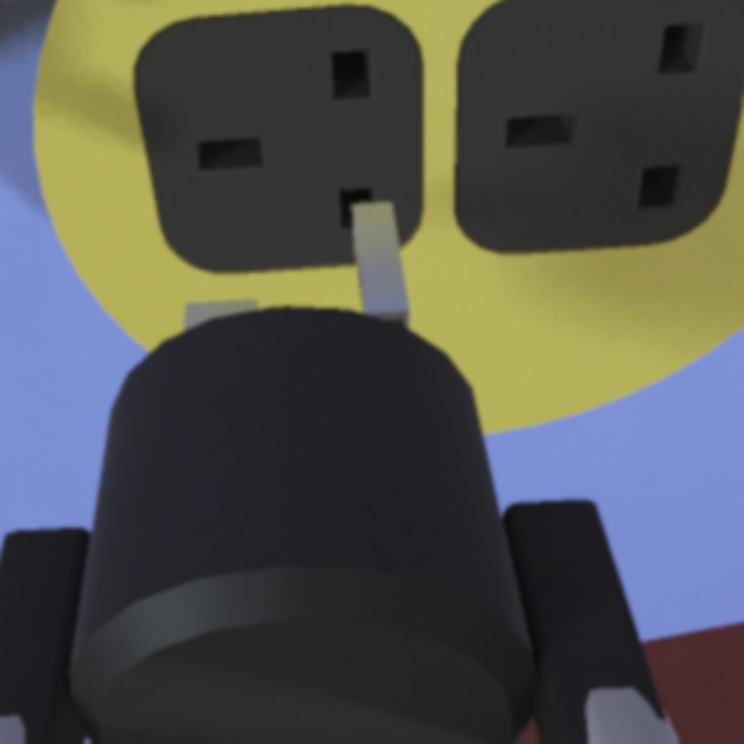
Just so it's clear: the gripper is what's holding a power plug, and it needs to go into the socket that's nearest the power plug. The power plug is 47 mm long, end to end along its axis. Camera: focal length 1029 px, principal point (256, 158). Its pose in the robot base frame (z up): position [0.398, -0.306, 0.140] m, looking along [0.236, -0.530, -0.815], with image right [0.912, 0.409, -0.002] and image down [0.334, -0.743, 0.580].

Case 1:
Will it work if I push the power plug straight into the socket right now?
Yes. It's lined up and straight, so guide it straight in.
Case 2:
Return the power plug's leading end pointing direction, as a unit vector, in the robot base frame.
[0.00, 0.00, -1.00]
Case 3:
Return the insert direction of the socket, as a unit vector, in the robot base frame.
[0.00, 0.00, -1.00]
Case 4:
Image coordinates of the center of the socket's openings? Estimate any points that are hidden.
(284, 151)
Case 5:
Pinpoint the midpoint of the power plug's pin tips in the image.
(290, 306)
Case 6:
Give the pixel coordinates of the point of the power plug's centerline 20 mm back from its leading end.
(295, 451)
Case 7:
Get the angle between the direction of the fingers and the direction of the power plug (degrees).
1°
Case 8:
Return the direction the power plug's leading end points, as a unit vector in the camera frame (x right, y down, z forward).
[0.00, -0.58, 0.82]
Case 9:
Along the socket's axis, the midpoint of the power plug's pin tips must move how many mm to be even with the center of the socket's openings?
29.9 mm
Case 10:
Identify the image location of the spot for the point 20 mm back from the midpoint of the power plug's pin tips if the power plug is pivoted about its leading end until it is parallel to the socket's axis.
(295, 451)
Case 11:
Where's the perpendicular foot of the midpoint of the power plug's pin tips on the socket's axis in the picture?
(290, 305)
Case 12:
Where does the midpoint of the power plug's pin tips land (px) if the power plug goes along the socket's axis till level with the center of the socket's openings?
(284, 152)
